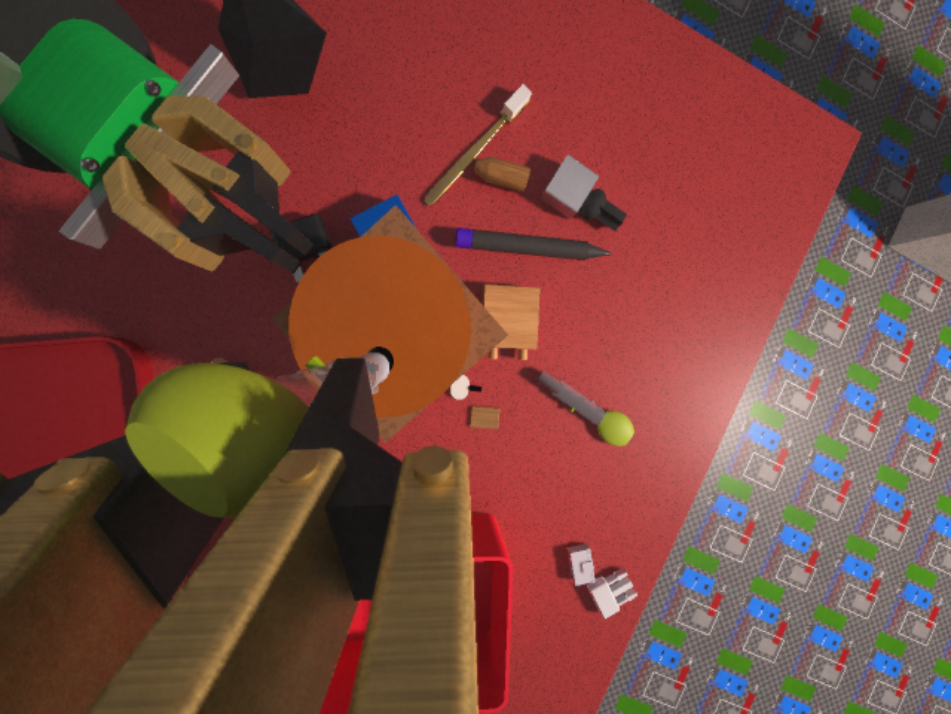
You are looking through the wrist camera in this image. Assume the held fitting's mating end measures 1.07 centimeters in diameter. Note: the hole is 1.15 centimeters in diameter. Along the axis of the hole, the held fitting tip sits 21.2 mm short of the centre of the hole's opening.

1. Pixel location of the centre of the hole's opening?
(379, 361)

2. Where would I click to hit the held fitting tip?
(374, 367)

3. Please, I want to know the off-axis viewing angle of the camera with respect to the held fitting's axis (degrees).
15.1

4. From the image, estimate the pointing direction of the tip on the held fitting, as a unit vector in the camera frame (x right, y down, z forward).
[-0.02, -0.10, 1.00]

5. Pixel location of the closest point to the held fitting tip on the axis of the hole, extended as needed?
(365, 368)

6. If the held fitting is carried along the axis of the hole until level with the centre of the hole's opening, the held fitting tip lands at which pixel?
(387, 360)

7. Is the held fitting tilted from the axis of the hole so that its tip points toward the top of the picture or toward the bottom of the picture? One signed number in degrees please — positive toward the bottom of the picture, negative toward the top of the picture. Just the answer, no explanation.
0.4

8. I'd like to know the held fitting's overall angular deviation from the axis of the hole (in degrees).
0.4
